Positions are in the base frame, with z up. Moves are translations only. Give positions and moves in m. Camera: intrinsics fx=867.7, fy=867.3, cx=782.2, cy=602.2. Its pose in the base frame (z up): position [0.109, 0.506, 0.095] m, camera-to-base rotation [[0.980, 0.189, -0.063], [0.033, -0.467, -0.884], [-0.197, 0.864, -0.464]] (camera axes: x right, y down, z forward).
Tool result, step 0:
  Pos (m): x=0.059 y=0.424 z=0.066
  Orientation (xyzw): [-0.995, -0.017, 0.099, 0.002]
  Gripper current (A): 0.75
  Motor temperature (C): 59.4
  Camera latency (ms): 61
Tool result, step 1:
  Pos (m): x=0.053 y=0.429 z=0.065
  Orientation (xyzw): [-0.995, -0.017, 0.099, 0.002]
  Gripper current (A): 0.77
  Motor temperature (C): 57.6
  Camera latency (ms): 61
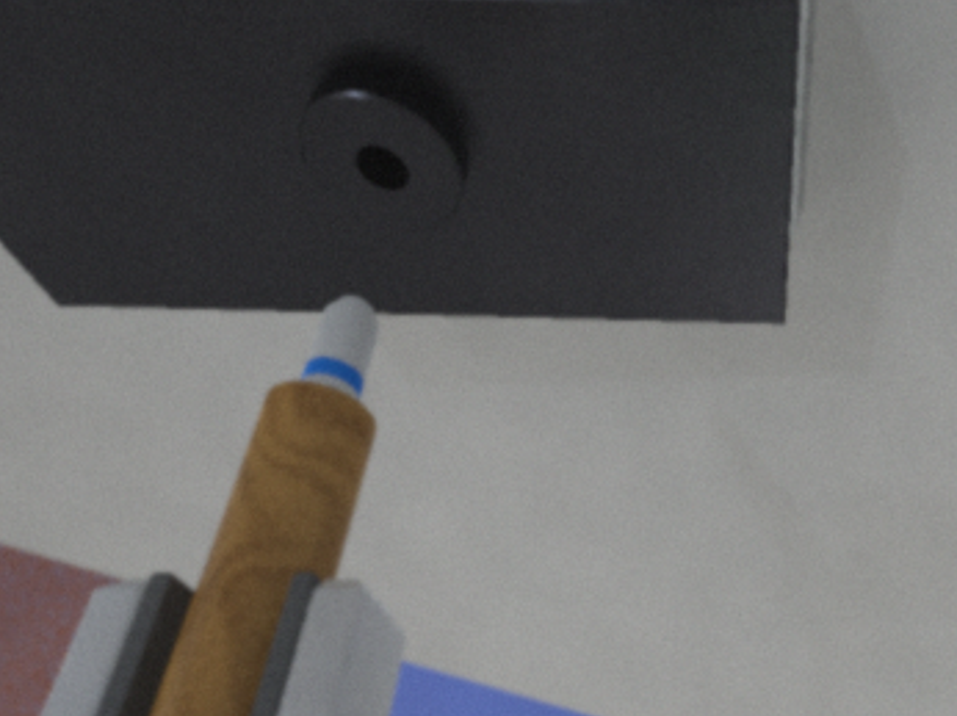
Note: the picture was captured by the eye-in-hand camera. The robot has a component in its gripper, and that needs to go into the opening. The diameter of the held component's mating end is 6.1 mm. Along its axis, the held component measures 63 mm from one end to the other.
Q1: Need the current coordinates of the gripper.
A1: x=0.053 y=0.429 z=0.065
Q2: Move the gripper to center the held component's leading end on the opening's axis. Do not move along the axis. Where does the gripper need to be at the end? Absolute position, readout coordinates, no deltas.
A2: x=0.053 y=0.432 z=0.065
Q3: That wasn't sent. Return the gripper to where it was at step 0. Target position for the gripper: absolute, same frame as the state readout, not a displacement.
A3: x=0.059 y=0.424 z=0.066
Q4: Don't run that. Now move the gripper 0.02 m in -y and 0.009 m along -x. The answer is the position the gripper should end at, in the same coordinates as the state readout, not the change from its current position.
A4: x=0.044 y=0.409 z=0.065
